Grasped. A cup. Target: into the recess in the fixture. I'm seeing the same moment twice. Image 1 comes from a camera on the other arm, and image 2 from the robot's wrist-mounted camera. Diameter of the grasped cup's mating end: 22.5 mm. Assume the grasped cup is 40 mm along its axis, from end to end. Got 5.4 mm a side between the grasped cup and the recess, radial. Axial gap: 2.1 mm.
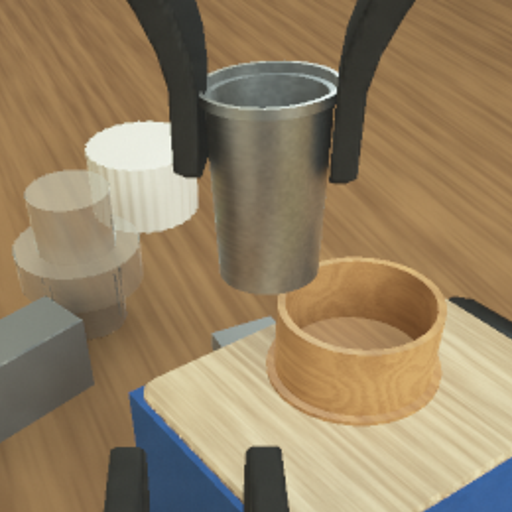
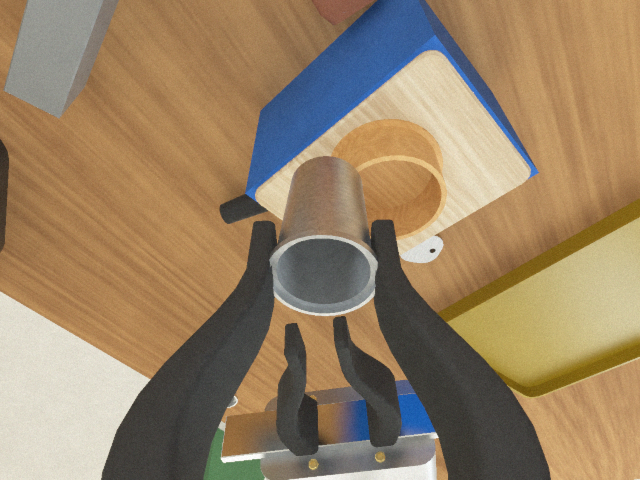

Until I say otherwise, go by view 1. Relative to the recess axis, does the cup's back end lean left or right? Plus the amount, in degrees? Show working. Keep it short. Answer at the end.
Tip at [268, 269]
30 mm back along its center line: [268, 135]
If it were straight, that would be at [272, 139]
The difference has a component of 4.7 px left
At about 4.96 px/mm, that's 4.7 / 4.96 = 0.9 mm
Its back end leans asin(0.9 / 30) = 2° that way, so its tip points right
Answer: Left, 2°
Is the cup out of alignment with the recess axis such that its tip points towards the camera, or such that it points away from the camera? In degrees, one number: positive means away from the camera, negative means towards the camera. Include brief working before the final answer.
If it were straight, the cup would be seen about 57° from end-on
It's seen about 61° from end-on
Its back end leans 61 - 57 = 4° away from the camera, so its tip points towards the camera
Answer: -4
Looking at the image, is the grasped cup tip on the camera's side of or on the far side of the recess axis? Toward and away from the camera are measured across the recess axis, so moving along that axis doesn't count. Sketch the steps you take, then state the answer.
View 1: tip at [268, 269], recess at [361, 302]
View 2: tip at [326, 187], recess at [390, 201]
Let g be the gap along the axis, d the offset away from view 1's camera, and s the offset to the right in view 1
s ≈ -21.1 mm
In view 1 it looks 5.6 mm out along the axis: 0.82 g + 0.57 d + 0.04 s = 5.6
In view 2 it looks -8.2 mm out along the axis: 0.65 g - 0.74 d + 0.16 s = -8.2
Solving: g = 2.1 mm, d = 8.3 mm
Answer: Far side
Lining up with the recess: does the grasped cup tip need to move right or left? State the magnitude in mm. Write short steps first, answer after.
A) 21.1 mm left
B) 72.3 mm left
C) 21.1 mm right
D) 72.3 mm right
Tip at [268, 269], recess at [361, 302]
Gap along the axis ≈ 2.1 mm
Pushed straight in, it lands at [268, 276]
Its miss has a component of 94.2 px left
Scale that way ≈ 4.46 px/mm
Offset = 94.2 / 4.46 = 21.1 mm
Answer: C
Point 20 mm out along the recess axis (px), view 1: [372, 219]
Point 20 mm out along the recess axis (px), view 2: [398, 244]
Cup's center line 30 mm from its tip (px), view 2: [324, 251]
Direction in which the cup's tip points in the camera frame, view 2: [0.02, -0.65, 0.76]
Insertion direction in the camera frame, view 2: [-0.01, -0.70, 0.72]
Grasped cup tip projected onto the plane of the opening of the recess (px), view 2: [326, 183]
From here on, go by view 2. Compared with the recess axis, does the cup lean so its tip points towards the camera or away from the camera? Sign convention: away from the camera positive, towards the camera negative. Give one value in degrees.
4
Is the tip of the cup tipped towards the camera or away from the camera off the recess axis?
Away
